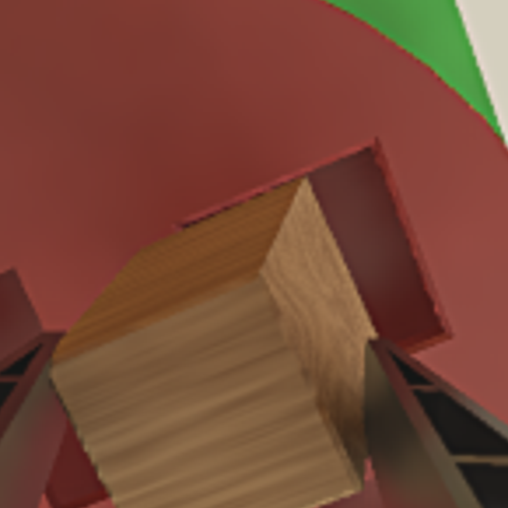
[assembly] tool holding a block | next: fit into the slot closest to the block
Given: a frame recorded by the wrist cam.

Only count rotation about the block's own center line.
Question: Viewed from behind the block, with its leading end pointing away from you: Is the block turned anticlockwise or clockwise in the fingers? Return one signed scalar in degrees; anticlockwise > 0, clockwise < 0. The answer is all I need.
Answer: 26.6

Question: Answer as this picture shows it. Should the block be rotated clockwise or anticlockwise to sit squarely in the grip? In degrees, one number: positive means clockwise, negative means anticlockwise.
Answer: 26.6

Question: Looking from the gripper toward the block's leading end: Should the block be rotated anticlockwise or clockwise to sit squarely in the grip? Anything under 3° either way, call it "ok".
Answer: Clockwise

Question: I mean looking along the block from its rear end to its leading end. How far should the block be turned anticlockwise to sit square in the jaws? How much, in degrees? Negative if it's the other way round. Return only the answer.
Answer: -26.6
